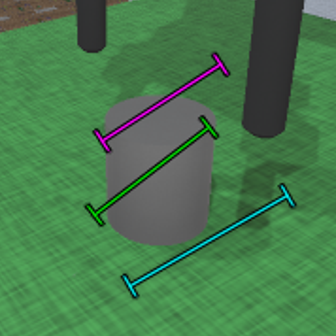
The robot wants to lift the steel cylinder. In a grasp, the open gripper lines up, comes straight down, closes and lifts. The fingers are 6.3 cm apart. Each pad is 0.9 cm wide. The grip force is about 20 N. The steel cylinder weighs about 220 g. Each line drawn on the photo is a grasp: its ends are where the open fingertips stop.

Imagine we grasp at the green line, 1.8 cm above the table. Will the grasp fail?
No.
